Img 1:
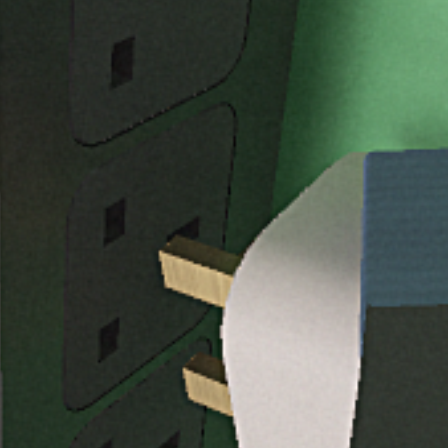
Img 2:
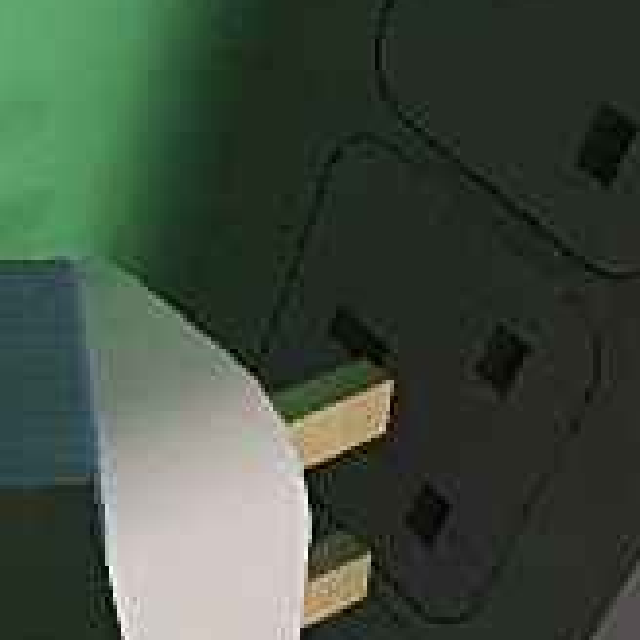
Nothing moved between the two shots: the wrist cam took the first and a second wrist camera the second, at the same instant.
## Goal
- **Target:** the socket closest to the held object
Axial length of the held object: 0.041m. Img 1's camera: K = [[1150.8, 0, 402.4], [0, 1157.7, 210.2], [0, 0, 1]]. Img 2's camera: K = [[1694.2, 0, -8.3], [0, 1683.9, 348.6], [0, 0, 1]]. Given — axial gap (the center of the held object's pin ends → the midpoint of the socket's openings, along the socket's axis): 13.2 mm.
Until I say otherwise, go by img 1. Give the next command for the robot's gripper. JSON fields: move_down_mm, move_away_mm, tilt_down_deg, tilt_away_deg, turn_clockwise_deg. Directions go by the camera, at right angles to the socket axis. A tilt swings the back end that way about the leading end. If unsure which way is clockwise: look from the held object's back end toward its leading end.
{"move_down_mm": 1.1, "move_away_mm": 1.9, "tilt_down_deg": 6, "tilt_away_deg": 6, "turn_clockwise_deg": 9}
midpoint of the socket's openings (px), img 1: (153, 256)
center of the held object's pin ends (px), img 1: (219, 281)
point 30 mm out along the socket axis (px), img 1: (311, 337)
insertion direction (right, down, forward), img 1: [-0.86, -0.39, 0.34]
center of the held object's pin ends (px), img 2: (306, 431)
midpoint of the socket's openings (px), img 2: (402, 383)
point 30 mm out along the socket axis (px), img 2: (179, 451)
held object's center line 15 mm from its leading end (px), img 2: (188, 482)
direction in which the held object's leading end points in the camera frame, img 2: [0.86, -0.33, 0.39]
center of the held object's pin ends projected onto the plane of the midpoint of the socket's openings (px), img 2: (400, 401)
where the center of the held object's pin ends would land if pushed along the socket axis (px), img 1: (151, 246)
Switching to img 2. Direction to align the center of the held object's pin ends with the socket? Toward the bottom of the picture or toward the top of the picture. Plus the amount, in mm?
1.8 mm up
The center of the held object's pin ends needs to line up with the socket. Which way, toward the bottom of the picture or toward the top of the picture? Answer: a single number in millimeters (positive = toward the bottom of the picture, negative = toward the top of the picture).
-1.8
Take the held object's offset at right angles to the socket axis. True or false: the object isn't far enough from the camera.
False
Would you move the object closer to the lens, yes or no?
Yes
